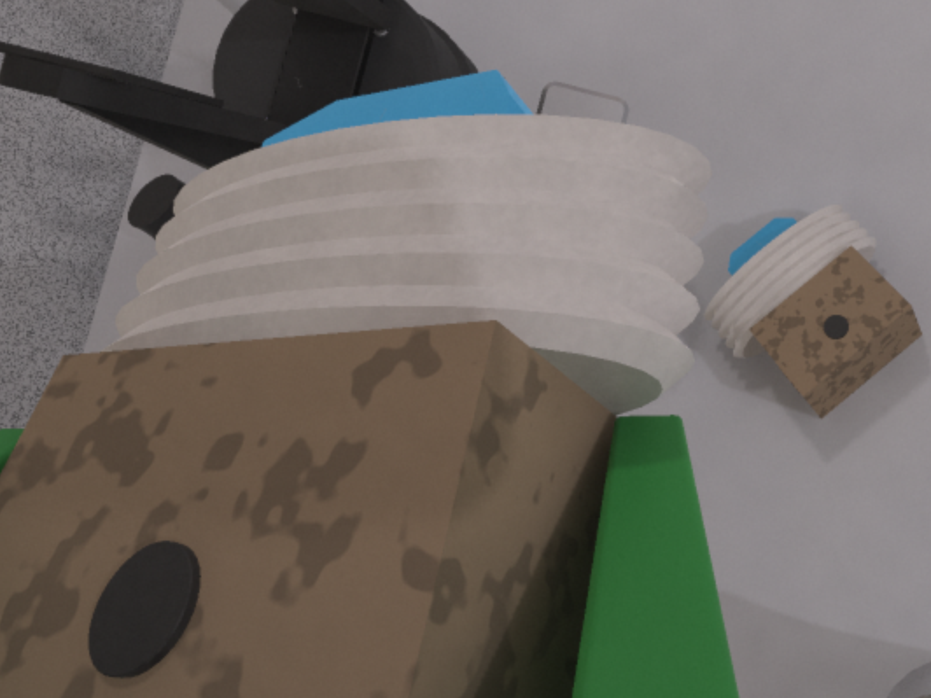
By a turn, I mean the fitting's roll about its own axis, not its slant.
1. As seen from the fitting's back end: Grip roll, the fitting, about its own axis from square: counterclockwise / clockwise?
Counterclockwise
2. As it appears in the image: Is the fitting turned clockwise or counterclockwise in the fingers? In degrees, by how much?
19° counterclockwise
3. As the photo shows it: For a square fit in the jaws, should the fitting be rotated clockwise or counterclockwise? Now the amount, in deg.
19° clockwise
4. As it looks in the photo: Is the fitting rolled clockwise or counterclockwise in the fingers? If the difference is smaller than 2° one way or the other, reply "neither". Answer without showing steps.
Counterclockwise
